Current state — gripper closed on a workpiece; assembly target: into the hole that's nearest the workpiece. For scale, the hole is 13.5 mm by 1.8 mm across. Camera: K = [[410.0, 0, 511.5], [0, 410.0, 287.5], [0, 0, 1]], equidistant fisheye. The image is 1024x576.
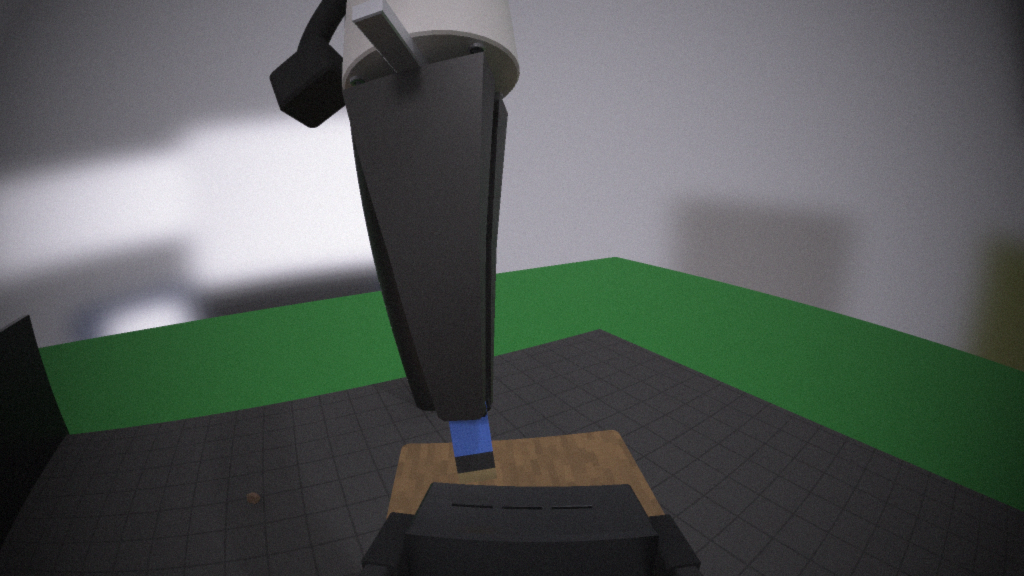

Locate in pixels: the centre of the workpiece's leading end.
[478, 480]

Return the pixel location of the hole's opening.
[472, 505]

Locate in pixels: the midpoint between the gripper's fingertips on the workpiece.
[467, 414]

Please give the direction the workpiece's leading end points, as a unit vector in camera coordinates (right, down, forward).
[0.12, 0.99, -0.03]

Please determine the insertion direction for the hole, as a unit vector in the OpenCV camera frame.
[-0.01, 1.00, -0.04]

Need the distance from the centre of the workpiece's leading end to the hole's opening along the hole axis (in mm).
9.7

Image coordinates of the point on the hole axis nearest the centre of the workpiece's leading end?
[471, 480]

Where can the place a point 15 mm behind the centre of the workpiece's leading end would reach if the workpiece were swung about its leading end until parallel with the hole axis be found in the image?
[477, 439]

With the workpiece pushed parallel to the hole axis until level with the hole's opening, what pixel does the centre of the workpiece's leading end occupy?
[478, 505]

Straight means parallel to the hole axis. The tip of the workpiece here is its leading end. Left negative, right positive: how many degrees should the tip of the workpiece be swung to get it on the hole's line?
-8°

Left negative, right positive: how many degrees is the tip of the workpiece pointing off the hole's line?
8°

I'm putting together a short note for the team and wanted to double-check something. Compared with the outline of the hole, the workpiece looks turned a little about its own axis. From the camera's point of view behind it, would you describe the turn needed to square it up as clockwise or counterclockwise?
Clockwise

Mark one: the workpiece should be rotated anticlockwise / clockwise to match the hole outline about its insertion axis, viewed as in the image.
clockwise

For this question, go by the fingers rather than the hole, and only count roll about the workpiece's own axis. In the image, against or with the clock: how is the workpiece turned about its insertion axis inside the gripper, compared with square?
against the clock

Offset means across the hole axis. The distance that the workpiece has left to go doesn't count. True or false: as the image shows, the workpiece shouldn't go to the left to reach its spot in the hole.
False

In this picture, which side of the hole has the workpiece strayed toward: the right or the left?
It has strayed toward the right.

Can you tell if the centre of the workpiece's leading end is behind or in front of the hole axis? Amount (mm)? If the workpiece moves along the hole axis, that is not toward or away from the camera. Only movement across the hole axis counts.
0.2 mm in front
